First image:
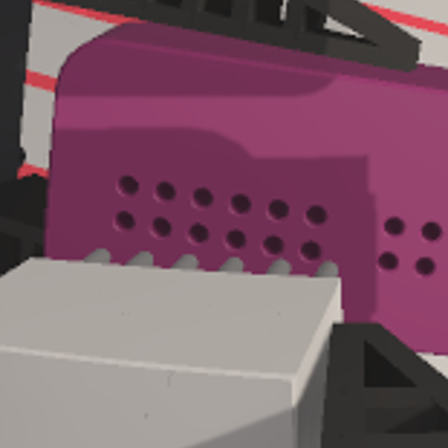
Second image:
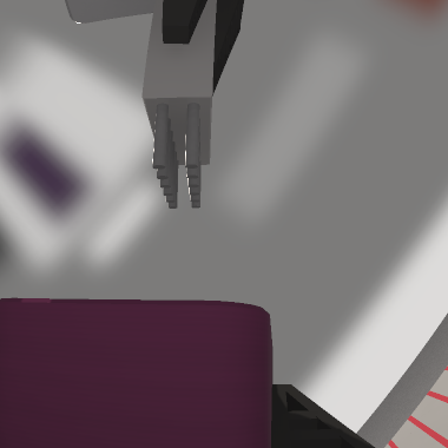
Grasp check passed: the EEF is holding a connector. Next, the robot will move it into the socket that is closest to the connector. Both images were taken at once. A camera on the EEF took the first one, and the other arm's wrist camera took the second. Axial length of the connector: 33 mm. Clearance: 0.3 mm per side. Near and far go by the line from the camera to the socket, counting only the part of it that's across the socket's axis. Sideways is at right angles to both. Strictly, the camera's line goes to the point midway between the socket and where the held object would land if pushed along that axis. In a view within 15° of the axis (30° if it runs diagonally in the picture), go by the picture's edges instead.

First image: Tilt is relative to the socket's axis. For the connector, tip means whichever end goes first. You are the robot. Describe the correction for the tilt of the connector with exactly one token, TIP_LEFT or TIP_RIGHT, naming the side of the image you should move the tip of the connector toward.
TIP_LEFT
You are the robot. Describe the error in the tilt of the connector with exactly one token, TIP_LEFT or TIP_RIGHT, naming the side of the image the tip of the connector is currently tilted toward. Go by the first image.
TIP_RIGHT
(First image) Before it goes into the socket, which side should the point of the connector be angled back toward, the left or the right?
It should be angled back toward the left.
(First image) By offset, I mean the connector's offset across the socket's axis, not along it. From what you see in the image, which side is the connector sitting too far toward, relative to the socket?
The right
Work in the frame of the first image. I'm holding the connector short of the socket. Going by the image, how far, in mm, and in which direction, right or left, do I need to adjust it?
2.0 mm, left
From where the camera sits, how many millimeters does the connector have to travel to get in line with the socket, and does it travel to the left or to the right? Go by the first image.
2.0 mm, to the left
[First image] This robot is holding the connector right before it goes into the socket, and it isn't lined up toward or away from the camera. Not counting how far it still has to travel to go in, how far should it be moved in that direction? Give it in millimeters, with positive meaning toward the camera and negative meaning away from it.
-1.6 mm
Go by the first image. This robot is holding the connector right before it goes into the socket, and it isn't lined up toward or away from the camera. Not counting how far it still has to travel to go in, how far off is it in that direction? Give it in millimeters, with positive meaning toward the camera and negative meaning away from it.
+1.6 mm
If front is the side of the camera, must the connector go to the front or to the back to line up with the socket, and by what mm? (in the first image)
To the back, 1.6 mm.
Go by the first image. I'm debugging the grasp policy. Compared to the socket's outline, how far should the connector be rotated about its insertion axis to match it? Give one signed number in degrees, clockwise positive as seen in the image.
9°
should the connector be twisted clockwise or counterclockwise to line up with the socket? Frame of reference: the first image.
clockwise
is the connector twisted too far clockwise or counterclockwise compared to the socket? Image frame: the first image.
counterclockwise
